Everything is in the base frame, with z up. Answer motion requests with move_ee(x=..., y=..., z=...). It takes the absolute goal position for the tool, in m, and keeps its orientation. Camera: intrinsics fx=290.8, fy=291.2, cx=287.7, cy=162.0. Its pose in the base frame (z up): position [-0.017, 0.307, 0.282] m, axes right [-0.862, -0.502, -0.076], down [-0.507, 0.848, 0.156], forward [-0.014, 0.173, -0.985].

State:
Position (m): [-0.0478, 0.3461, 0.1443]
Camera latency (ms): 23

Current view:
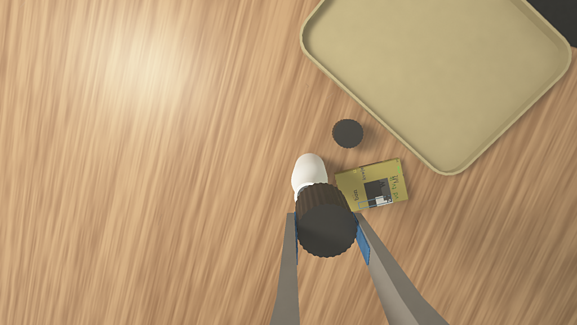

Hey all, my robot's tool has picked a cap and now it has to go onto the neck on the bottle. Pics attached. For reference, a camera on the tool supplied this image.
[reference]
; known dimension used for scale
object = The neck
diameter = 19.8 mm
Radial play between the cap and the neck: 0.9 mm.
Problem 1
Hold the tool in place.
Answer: move_ee(x=-0.0478, y=0.3461, z=0.1443)
